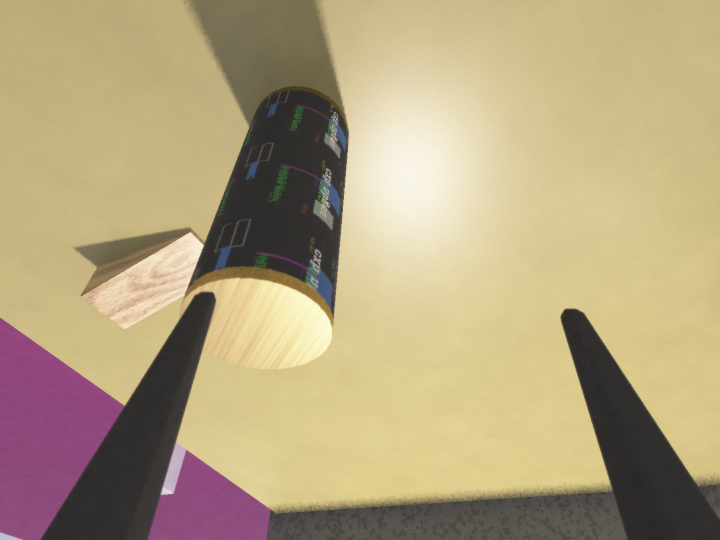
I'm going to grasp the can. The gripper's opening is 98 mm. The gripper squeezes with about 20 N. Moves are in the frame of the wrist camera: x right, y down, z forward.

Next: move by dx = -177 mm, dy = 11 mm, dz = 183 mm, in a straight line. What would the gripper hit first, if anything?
Nothing

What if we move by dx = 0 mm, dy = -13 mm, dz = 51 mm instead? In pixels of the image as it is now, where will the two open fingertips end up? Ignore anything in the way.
(256, 256) and (505, 268)

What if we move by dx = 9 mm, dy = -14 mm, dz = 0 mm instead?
(248, 247) and (595, 263)

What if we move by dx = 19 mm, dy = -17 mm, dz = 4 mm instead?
(284, 237) and (621, 253)

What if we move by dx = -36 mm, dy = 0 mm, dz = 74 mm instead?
(186, 287) and (406, 297)
